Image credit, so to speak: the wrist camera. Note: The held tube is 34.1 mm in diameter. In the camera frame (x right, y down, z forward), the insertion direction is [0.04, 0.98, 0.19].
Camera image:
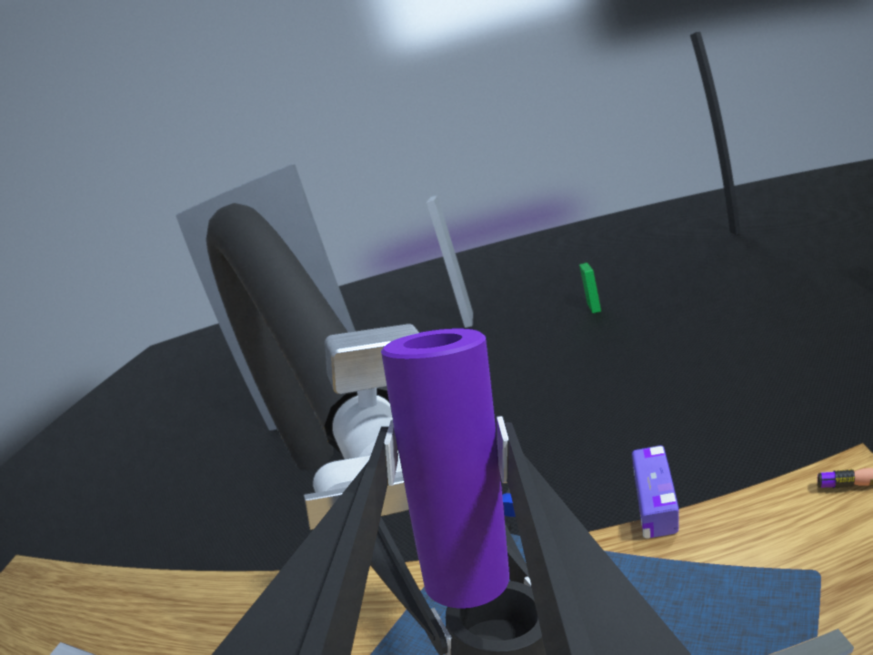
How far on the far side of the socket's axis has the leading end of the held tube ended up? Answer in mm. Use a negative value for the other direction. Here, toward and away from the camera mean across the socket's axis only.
-5.5
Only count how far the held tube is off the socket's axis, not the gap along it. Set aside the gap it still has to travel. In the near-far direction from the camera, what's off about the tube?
It's too near the camera.
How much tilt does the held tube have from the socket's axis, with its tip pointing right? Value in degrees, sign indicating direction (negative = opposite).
6
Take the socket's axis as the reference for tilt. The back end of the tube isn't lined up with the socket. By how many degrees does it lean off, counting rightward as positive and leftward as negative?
-6°
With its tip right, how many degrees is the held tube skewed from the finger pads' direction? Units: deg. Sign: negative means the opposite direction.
6
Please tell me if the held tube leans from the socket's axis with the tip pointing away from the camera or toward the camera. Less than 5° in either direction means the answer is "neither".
neither
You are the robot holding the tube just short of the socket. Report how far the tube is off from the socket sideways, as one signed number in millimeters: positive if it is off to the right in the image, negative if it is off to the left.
-13.8 mm
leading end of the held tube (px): (466, 579)
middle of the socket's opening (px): (499, 612)
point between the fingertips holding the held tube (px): (446, 438)
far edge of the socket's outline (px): (498, 587)
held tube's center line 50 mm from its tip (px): (451, 473)
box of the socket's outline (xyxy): [459, 587, 538, 640]
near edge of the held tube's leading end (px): (464, 608)
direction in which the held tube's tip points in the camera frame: [0.13, 0.97, 0.19]
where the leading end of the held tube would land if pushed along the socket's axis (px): (466, 621)
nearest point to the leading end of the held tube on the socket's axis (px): (500, 570)
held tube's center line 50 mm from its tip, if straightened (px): (465, 471)
